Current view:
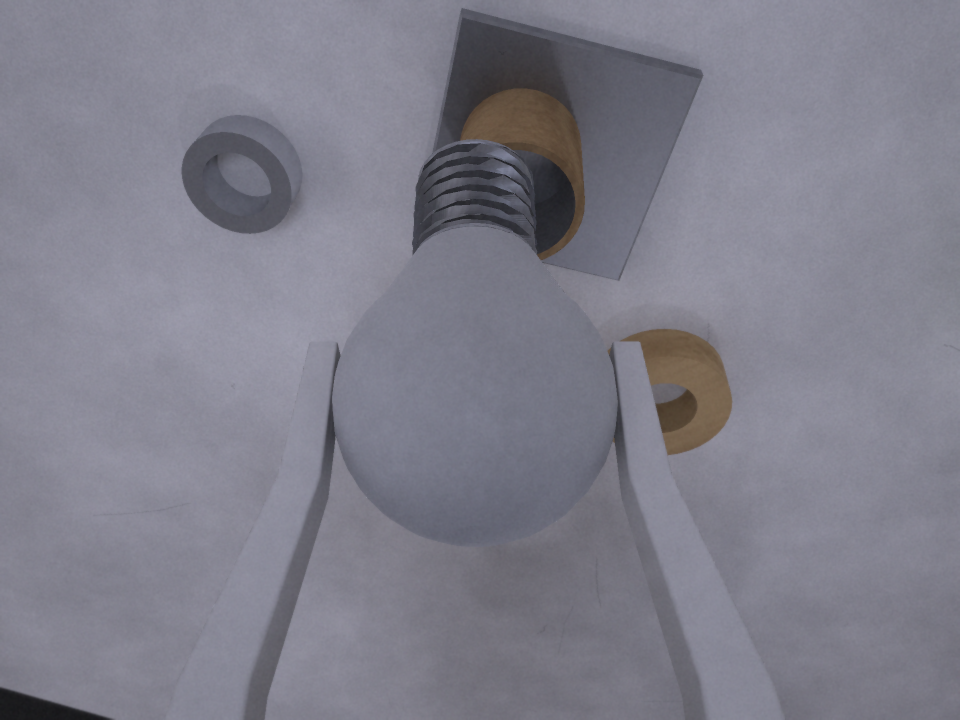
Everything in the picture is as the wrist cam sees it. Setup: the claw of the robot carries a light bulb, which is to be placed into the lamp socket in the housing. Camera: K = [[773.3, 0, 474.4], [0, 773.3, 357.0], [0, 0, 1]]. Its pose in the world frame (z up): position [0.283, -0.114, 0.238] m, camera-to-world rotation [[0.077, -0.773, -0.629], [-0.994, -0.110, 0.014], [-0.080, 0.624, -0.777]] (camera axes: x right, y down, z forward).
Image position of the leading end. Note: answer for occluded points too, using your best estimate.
[474, 182]
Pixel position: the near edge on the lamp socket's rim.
[523, 150]
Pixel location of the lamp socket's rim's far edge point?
[507, 257]
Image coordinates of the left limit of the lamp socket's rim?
[456, 198]
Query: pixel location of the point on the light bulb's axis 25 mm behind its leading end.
[474, 268]
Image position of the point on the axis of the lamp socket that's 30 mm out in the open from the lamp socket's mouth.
[509, 278]
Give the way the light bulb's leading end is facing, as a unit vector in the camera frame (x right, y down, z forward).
[0.00, -0.82, 0.57]
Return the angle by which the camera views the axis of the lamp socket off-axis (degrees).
28°
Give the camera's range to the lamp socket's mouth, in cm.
18.0 cm
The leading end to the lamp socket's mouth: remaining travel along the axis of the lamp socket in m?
0.0036 m
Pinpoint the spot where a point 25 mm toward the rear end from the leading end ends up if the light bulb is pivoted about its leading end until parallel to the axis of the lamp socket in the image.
[464, 240]
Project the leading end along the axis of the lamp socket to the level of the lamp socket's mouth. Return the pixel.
[476, 175]
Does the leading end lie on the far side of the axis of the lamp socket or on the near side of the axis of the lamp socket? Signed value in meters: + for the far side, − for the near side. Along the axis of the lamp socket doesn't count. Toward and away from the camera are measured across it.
-0.0063
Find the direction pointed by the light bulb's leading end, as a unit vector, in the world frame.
[0.27, 0.10, -0.96]
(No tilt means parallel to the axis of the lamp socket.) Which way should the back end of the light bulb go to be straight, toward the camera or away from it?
Toward the camera, by 16°.
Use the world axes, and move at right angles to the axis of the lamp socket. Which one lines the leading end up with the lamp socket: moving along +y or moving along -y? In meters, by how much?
-y, 0.0095 m
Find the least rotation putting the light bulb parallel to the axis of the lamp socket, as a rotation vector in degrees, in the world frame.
[-6, 16, 0]
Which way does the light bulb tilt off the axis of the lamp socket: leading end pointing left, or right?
left
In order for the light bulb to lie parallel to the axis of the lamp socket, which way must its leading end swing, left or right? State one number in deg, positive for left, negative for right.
-6
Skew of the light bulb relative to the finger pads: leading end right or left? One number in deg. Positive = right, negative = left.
0
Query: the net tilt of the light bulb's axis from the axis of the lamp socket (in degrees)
17°
